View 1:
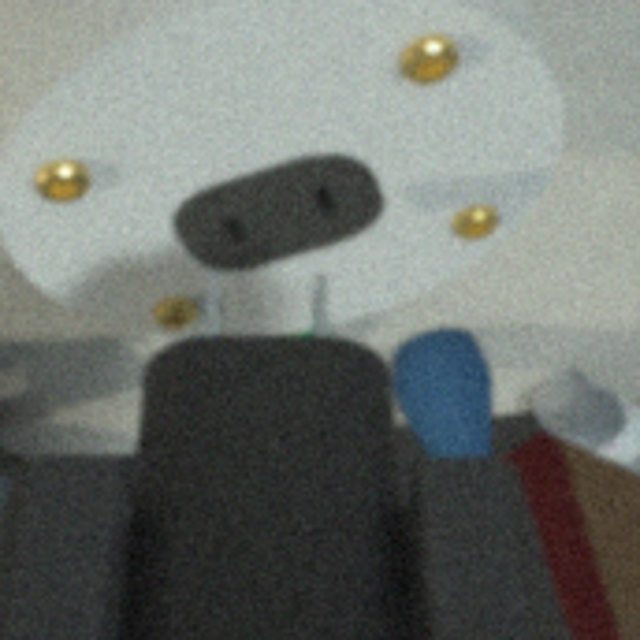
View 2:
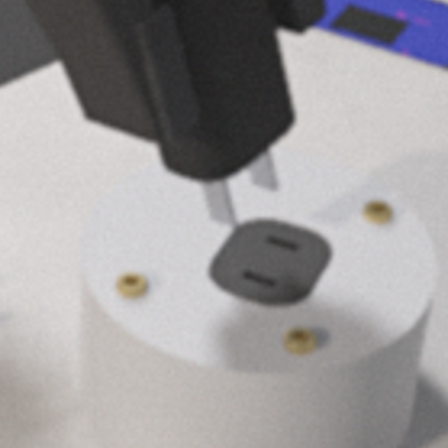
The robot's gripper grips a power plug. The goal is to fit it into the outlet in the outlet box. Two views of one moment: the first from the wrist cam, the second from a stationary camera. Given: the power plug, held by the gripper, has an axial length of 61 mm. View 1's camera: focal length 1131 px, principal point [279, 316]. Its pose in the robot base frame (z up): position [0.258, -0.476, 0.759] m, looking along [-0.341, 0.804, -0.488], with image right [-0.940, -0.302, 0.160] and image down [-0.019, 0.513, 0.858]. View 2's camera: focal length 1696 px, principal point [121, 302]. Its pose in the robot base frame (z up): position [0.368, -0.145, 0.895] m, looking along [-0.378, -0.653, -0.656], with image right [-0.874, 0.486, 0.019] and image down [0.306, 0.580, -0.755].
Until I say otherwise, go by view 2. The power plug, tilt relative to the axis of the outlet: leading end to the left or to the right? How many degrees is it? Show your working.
Leading end at [245, 205]
30 mm back along its center line: [214, 79]
If it were straight, that would be at [256, 78]
The difference has a component of 42.3 px to the left
At about 5.31 px/mm, that's 42.3 / 5.31 = 8.0 mm
Its back end leans asin(8.0 / 30) = 15° that way, so its leading end points to the right
Final answer: Right, 15°

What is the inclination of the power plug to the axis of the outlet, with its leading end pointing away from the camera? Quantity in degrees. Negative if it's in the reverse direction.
0

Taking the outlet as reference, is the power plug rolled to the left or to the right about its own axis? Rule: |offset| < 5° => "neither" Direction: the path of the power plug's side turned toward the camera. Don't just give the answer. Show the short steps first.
Across its leading end, its midline runs from [222, 225] to [268, 185]
Matched to the outlet, that would run from [232, 227] to [259, 183]
So it's rolled about 19° to the left
Final answer: Left

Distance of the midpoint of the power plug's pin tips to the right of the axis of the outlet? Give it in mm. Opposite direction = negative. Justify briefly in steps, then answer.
Leading end at [245, 205], outlet at [271, 260]
Gap along the axis ≈ 13.6 mm
Pushed straight in, it lands at [241, 258]
Its miss has a component of 30.0 px to the left
Scale that way ≈ 4.9 px/mm
Offset = 30.0 / 4.9 = 6.1 mm
Final answer: -6.1
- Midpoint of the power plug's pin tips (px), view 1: [267, 288]
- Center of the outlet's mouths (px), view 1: [279, 216]
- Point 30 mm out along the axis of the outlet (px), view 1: [319, 421]
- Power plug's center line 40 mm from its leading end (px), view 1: [266, 581]
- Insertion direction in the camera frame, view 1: [-0.16, -0.86, 0.49]
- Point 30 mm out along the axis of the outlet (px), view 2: [283, 140]
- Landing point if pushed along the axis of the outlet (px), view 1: [251, 198]

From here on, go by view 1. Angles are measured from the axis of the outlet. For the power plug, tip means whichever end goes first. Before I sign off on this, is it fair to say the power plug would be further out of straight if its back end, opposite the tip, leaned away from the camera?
No
